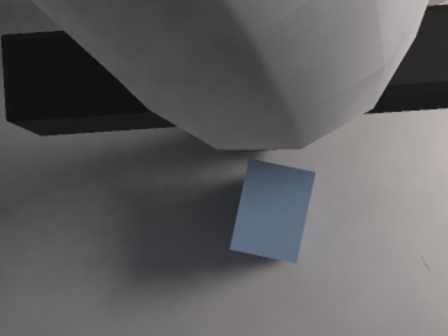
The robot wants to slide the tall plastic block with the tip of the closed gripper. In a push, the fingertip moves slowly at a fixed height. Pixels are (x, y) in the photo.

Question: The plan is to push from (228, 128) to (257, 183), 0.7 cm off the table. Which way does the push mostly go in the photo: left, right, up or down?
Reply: down

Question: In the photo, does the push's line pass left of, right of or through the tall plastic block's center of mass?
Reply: Through it

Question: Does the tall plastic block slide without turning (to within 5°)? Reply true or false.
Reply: true
